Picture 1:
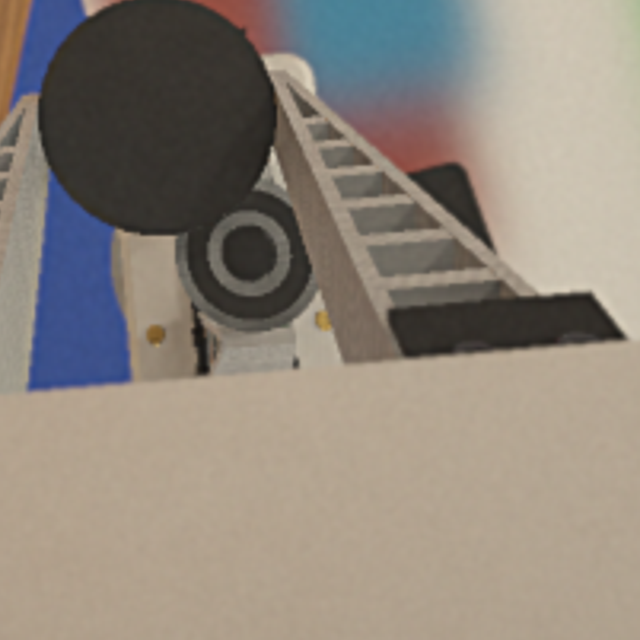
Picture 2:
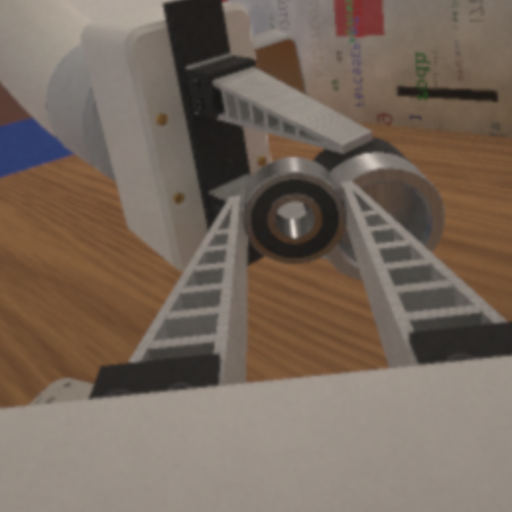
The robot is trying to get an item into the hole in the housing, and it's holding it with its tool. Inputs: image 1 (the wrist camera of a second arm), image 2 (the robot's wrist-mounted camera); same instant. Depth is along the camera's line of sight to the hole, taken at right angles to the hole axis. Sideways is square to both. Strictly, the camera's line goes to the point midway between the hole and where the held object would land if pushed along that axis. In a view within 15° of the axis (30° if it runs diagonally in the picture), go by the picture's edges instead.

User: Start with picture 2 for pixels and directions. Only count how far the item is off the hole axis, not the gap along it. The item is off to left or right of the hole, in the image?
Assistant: Left
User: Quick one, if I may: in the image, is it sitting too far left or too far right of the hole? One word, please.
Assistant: left
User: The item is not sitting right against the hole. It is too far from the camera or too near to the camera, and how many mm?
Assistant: Too near to the camera, by 20 mm.
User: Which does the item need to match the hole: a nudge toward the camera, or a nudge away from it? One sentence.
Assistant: It needs a nudge away from the camera.
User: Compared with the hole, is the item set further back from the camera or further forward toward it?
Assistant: Further forward
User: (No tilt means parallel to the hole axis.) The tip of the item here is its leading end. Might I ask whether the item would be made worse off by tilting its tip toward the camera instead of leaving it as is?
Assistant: No
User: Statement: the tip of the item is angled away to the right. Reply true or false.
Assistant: true
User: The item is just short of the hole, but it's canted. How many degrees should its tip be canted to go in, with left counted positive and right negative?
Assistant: +6°
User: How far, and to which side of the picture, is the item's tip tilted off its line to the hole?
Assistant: 6° to the right
